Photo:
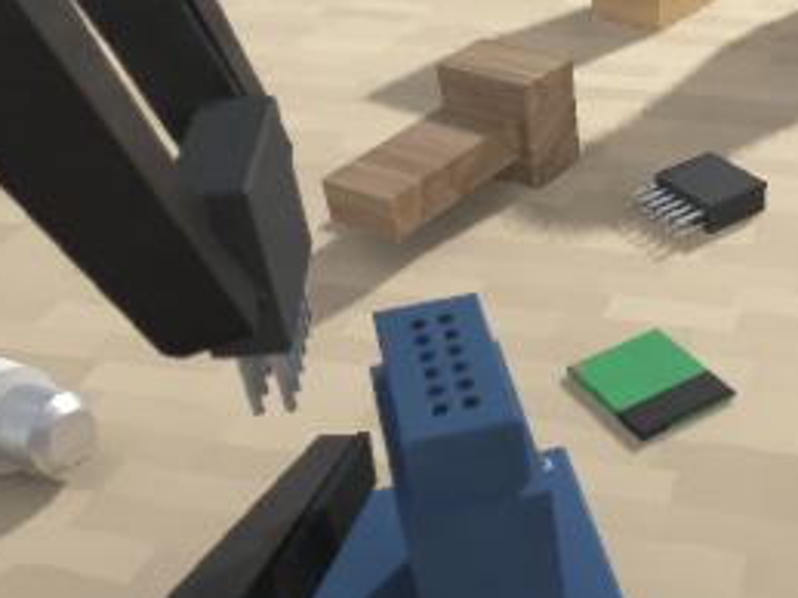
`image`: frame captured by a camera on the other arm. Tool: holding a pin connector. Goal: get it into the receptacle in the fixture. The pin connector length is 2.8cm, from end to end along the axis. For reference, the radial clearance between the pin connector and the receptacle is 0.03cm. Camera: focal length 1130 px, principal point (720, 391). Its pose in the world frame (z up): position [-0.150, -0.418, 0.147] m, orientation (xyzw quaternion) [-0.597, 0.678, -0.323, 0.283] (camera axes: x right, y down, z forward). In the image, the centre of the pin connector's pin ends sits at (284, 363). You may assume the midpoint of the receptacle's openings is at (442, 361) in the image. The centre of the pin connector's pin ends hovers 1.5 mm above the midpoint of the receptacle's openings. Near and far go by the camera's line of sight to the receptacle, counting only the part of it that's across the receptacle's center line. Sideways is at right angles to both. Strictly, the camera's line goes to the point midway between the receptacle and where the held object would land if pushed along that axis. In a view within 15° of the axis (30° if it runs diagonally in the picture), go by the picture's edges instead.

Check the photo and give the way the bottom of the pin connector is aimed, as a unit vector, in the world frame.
[0.00, 0.01, -1.00]

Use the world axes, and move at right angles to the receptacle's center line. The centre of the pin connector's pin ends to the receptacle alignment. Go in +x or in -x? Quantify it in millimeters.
0.1 mm +x

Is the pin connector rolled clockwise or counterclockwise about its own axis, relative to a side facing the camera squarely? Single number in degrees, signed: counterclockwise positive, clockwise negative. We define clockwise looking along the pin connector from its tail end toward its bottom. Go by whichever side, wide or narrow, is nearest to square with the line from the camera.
-15.3

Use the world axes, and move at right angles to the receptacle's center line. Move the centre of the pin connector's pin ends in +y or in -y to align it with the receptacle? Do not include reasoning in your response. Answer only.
-y

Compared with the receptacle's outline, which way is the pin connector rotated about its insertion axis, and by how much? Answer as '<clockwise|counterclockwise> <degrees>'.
clockwise 10.0

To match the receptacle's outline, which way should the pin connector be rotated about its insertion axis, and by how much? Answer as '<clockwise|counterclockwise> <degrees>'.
counterclockwise 10.0

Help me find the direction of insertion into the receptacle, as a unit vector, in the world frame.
[0.00, 0.00, -1.00]

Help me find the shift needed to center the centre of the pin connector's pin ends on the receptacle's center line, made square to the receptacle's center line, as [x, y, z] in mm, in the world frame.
[0.1, -18.0, 0.0]

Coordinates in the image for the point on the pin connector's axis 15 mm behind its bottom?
(253, 254)

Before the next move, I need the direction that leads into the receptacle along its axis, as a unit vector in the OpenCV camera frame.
[0.00, 0.78, 0.63]

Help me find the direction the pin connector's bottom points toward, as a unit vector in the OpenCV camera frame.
[-0.01, 0.78, 0.63]

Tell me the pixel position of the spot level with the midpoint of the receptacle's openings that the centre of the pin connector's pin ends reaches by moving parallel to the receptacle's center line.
(287, 373)
